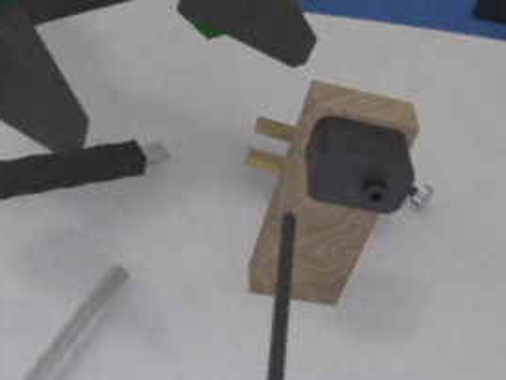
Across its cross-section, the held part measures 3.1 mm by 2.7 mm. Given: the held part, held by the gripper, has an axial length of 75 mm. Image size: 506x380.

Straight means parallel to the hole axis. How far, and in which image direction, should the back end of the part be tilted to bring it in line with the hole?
4° to the right
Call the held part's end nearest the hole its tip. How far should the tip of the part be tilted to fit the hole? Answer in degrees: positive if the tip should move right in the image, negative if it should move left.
-4°
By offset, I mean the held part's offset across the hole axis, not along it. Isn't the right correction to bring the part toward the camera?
No
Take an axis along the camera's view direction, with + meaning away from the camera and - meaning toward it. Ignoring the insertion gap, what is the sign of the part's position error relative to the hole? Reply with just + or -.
-
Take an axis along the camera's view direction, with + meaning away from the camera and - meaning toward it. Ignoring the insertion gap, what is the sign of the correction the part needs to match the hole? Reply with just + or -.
+
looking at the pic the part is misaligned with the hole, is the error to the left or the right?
to the left
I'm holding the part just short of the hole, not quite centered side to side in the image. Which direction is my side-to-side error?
Leftward.
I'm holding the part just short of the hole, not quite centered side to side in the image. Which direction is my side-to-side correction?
Rightward.
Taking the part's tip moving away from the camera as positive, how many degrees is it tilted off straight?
3°
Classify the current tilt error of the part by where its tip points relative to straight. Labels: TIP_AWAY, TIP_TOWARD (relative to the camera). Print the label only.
TIP_AWAY
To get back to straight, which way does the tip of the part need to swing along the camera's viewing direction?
Toward the camera
